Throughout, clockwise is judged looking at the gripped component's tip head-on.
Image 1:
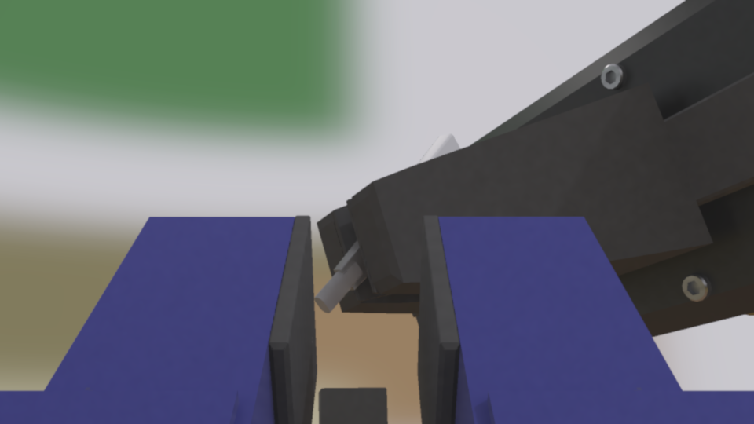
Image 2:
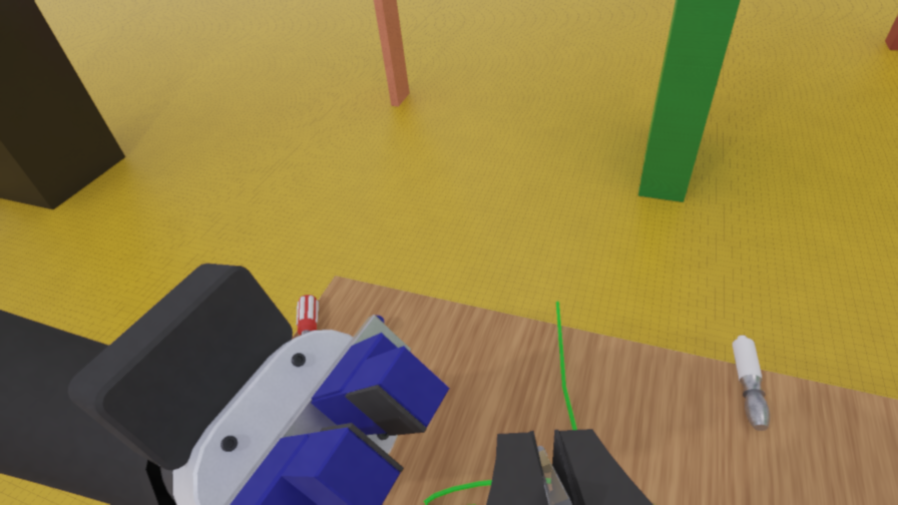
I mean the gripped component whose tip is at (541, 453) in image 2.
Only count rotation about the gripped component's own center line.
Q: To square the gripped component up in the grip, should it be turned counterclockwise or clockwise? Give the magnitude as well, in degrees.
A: counterclockwise, 18.9°

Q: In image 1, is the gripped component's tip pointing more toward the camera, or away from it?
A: toward
